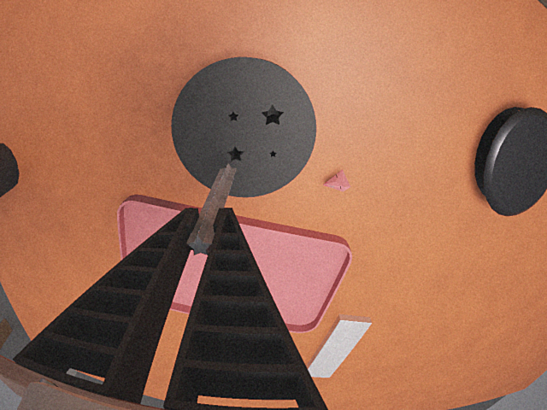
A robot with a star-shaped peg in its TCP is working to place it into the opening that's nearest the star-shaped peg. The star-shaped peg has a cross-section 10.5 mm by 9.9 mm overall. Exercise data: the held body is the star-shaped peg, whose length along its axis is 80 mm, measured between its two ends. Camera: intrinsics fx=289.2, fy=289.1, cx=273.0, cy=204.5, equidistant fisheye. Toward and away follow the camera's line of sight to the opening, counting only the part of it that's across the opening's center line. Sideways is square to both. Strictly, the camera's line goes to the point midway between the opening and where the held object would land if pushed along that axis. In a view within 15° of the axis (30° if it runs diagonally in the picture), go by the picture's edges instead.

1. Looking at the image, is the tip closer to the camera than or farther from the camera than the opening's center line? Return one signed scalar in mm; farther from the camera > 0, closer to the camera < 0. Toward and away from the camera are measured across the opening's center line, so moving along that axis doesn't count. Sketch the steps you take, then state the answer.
Tip at (228, 170), opening at (235, 154)
Gap along the axis ≈ 32.4 mm
Pushed straight in, it lands at (235, 154)
Its miss has a component of 0.2 px closer to the camera
Scale that way ≈ 1.27 px/mm
Offset = 0.2 / 1.27 = 0.2 mm
=> -0.2
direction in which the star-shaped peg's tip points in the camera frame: [0.01, -0.48, 0.88]
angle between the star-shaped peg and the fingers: 0°
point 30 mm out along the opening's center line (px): (229, 169)
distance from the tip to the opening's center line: 0.1 mm
